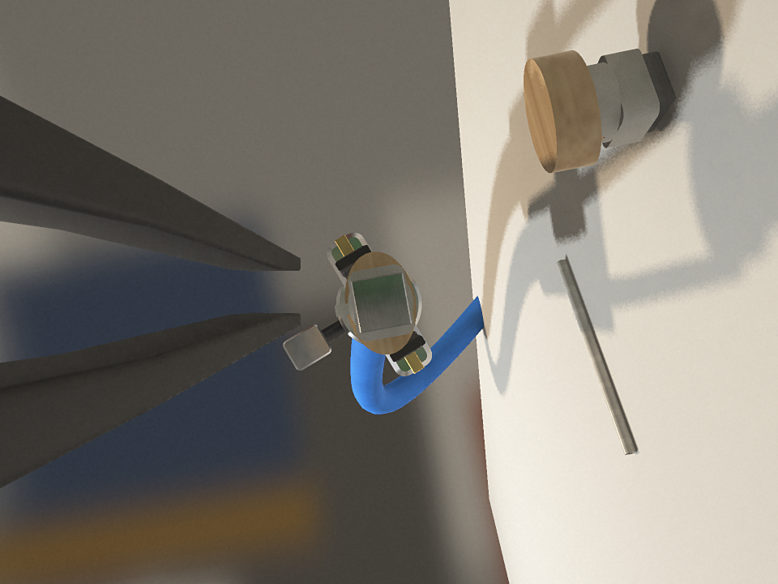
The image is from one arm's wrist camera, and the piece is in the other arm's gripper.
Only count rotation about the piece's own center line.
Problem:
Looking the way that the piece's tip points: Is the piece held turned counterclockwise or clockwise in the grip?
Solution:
Counterclockwise
